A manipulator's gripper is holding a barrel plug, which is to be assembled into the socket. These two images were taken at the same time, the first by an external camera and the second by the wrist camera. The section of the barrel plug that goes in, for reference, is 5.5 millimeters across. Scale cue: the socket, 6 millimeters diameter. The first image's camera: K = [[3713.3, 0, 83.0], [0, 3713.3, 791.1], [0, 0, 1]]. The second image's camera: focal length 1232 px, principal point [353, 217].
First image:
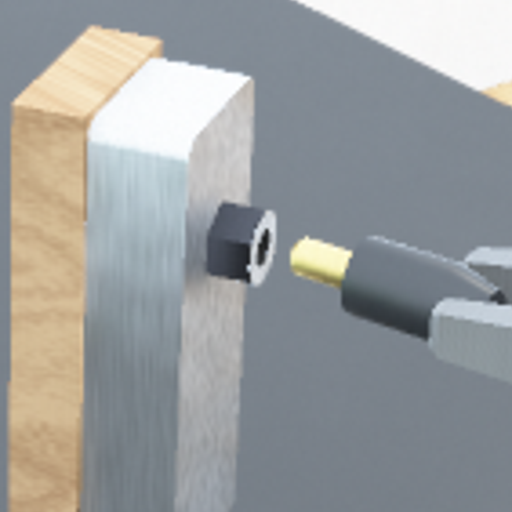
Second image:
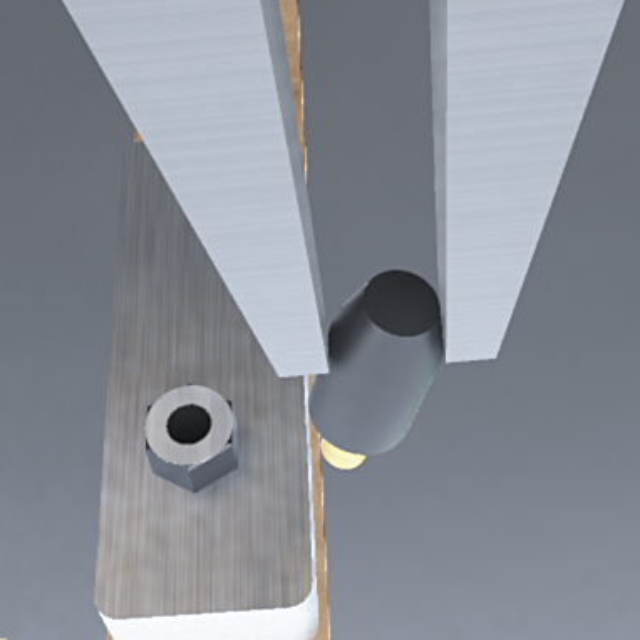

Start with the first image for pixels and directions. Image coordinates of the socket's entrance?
[263, 248]
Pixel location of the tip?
[297, 255]
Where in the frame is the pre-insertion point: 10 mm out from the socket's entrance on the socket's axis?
[324, 261]
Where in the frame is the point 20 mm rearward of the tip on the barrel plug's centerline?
[415, 292]
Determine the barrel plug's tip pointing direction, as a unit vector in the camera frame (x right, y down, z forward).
[-0.82, -0.34, 0.46]
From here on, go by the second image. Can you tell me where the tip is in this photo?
[342, 449]
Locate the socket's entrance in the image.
[189, 424]
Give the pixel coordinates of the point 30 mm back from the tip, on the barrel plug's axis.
[396, 316]
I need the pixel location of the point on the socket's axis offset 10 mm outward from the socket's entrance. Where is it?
[178, 387]
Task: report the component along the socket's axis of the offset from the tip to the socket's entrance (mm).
12.3 mm
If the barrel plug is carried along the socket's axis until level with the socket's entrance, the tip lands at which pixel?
[345, 493]
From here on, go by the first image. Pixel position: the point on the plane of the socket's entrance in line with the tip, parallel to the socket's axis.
[218, 238]
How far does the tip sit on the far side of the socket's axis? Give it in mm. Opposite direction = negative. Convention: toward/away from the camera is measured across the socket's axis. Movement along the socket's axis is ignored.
-22.7
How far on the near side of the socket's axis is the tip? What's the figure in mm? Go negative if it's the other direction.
22.7
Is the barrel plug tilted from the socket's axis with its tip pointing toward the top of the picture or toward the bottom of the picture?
Up
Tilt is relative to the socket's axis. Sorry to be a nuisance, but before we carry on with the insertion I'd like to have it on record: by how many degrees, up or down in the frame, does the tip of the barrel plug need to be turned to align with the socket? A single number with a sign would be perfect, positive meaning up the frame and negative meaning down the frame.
-5.0°
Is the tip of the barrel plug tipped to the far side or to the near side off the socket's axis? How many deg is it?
Far side, 10.4 degrees
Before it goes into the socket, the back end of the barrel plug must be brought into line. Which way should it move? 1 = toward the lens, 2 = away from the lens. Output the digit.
2
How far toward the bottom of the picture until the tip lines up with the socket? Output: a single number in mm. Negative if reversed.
0.0
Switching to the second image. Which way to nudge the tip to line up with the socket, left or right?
Left
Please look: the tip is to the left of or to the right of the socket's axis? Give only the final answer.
Right
